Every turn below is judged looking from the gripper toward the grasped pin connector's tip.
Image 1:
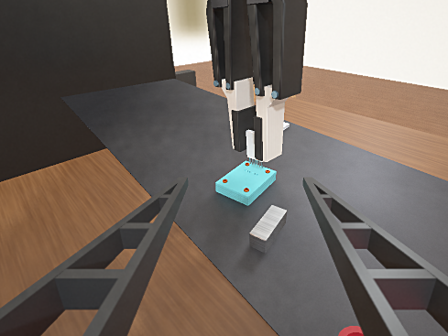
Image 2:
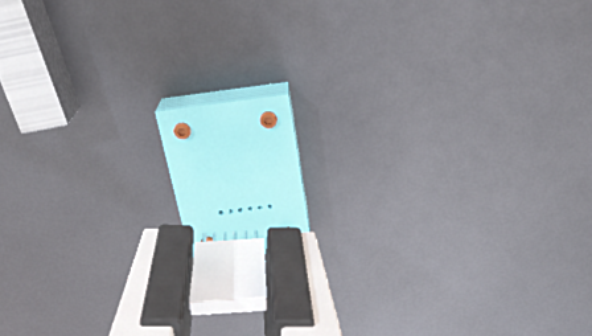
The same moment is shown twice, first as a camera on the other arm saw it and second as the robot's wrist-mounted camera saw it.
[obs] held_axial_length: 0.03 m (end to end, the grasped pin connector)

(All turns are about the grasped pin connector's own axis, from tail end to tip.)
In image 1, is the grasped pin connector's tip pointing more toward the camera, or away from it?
away
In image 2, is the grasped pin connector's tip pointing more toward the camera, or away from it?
away
